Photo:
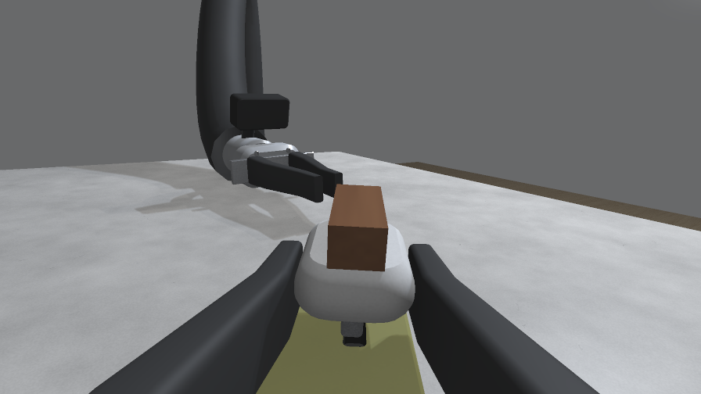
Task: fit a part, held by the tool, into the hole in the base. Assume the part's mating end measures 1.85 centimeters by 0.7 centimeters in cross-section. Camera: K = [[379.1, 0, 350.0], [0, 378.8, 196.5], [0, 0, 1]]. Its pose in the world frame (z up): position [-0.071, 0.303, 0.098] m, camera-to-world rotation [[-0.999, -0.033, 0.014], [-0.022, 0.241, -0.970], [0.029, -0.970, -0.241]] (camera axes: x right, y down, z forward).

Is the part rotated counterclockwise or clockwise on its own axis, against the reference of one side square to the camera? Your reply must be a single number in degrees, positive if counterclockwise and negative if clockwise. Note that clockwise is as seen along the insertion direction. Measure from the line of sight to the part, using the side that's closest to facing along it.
+1
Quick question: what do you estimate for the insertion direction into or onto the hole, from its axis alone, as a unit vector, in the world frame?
[0.00, 0.00, -1.00]
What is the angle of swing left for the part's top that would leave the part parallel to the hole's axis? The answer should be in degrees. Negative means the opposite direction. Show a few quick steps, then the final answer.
Leading end at (352, 319)
30 mm back along its center line: (356, 237)
If it were straight, that would be at (354, 235)
The difference has a component of 1.8 px right
At about 3.19 px/mm, that's 1.8 / 3.19 = 0.6 mm
Its top leans asin(0.6 / 30) = 1° that way, so its leading end points left
Answer: +1
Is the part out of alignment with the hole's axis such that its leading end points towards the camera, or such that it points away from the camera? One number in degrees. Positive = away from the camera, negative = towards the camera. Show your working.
Leading end at (352, 319)
30 mm back along its center line: (356, 237)
If it were straight, that would be at (354, 235)
The difference has a component of 2.3 px towards the camera
At about 1.09 px/mm, that's 2.3 / 1.09 = 2.1 mm
Its top leans asin(2.1 / 30) = 4° that way, so its leading end points away from the camera
Answer: +4
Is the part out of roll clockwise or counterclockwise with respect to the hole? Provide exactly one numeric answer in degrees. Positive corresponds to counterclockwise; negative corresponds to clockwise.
0
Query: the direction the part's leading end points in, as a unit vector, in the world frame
[0.02, -0.07, -1.00]
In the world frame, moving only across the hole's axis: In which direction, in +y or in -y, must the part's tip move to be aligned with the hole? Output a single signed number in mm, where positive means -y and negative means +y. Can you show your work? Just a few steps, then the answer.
Move right ≈ 1.0 mm, along [-1.00, 0.01, 0.00]
Move away from the camera ≈ -2.3 mm, along [-0.01, -1.00, 0.00]
y: 1.0 × 0.01 + -2.3 × -1.0 = 2.3 mm
Answer: -2.3
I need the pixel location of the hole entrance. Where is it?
(354, 328)
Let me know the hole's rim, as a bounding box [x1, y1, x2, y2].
[342, 313, 366, 346]
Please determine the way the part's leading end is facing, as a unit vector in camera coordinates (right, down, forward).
[-0.05, 0.95, 0.31]
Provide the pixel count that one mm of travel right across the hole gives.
3.0
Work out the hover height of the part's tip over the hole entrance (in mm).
1.9
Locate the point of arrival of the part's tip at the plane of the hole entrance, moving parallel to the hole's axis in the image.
(351, 324)
